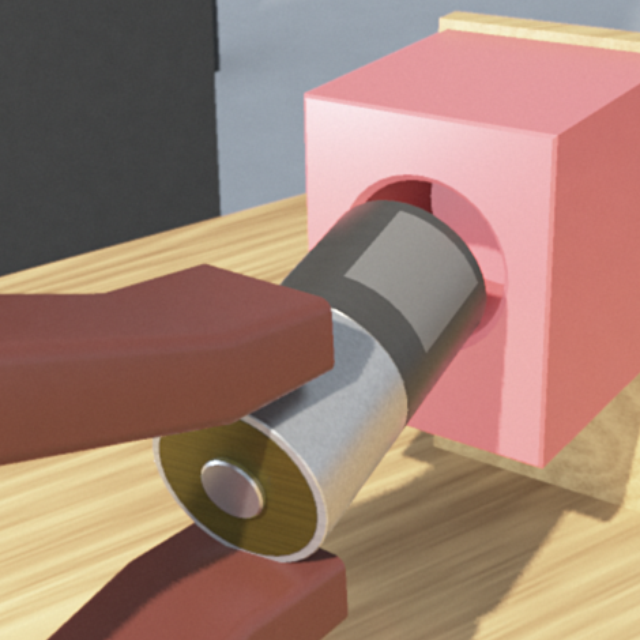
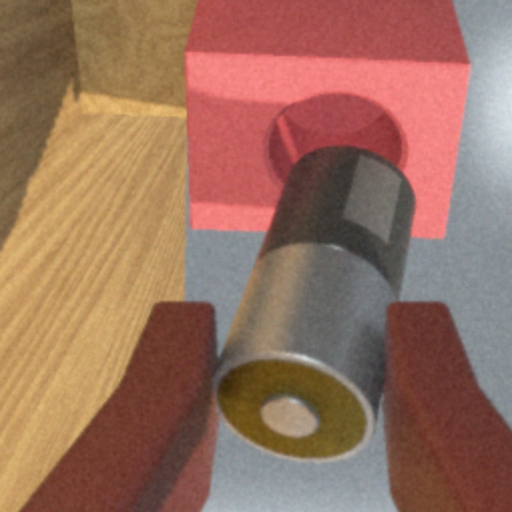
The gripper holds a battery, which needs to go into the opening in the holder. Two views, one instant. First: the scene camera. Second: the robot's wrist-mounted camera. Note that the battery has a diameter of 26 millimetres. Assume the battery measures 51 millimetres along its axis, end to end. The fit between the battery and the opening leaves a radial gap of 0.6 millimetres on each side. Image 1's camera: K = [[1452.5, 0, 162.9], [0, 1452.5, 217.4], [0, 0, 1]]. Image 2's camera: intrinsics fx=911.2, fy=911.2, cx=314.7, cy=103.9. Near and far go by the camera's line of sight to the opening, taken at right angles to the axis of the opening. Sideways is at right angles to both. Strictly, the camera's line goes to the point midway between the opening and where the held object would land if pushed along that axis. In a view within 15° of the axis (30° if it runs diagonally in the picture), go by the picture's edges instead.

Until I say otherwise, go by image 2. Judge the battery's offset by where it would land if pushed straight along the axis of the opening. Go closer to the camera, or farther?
Closer.
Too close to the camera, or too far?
Too far.
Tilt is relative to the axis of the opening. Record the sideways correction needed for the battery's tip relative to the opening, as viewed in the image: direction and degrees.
Left, 12°
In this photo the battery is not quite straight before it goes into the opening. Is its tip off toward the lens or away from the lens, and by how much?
Toward the lens, 3°
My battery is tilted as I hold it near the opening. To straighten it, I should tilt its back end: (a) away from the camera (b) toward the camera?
b
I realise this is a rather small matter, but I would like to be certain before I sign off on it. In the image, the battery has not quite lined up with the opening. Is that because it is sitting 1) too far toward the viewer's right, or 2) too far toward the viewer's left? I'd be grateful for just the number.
1
